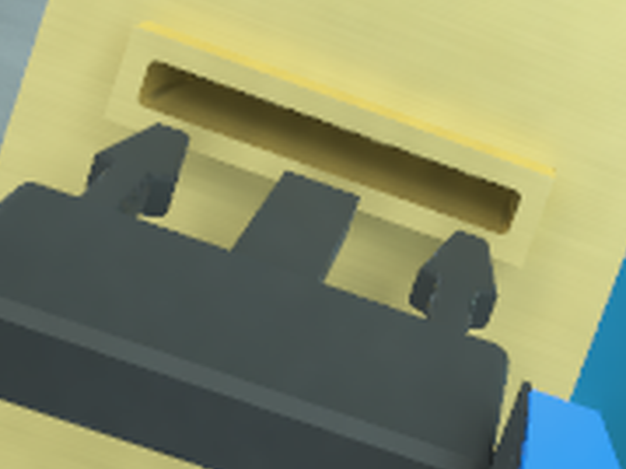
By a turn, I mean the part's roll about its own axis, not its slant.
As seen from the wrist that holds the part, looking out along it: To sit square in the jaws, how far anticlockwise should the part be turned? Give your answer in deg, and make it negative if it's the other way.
0
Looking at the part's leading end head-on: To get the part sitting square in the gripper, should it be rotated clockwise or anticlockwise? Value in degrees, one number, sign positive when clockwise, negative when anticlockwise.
0
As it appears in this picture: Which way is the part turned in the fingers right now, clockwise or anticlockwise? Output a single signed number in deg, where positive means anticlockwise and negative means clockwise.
0
